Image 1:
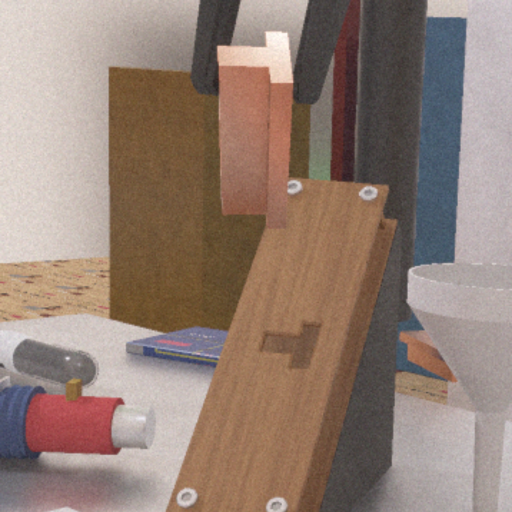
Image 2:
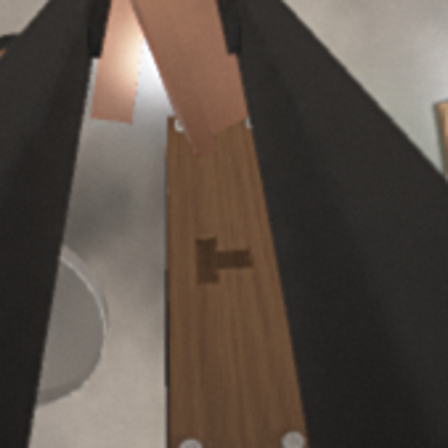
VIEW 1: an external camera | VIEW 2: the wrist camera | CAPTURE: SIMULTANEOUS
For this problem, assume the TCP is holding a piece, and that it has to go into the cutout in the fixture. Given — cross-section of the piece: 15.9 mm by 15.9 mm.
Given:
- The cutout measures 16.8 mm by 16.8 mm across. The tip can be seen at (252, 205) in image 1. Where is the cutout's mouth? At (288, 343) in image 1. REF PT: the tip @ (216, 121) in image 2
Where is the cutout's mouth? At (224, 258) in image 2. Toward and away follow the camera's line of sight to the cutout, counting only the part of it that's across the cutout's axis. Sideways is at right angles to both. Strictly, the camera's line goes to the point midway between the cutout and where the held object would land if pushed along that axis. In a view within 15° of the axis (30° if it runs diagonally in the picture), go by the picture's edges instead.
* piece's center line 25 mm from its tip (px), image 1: (253, 144)
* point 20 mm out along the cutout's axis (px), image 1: (272, 307)
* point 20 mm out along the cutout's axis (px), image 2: (229, 227)
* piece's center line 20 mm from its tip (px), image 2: (197, 65)
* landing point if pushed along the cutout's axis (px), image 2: (201, 258)
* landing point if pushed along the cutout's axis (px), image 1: (309, 346)
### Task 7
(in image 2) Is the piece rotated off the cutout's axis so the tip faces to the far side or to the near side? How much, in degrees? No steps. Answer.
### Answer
3.7 degrees to the far side
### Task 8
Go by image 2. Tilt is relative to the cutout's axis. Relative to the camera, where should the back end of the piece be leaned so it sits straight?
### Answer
Away from the camera
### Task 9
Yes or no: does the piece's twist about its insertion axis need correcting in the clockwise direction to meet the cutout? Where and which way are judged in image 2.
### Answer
Yes
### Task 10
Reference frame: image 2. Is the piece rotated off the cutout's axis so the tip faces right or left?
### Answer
right
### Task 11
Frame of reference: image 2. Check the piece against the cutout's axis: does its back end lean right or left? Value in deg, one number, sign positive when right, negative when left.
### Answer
-14.7
